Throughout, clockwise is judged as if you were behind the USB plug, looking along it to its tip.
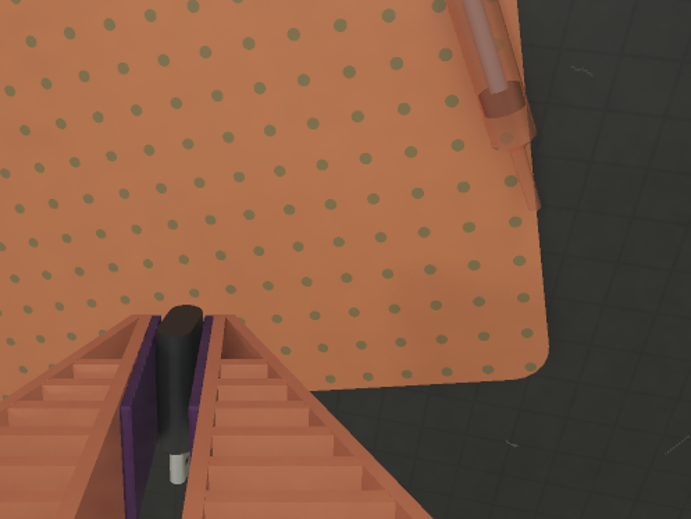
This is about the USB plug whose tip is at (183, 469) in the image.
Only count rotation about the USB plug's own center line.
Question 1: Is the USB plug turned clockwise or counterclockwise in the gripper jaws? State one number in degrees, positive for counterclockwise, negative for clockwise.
-12

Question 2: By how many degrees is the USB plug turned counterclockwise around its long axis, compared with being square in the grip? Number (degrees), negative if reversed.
-12
